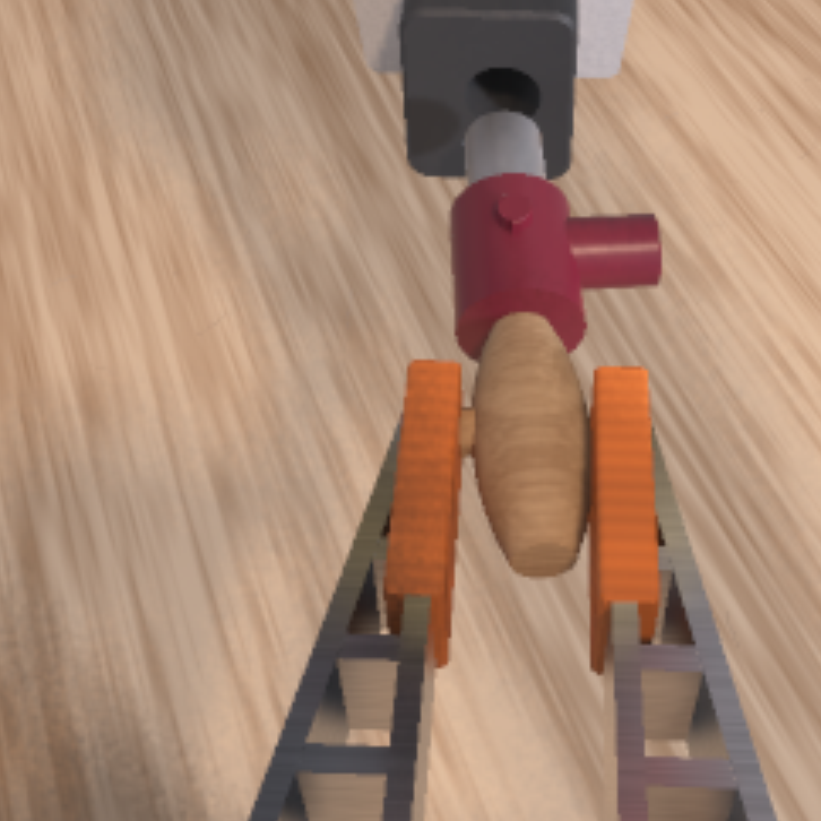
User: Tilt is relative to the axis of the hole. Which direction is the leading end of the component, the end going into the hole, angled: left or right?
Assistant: left
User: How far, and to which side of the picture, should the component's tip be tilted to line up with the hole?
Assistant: 6.0° to the right
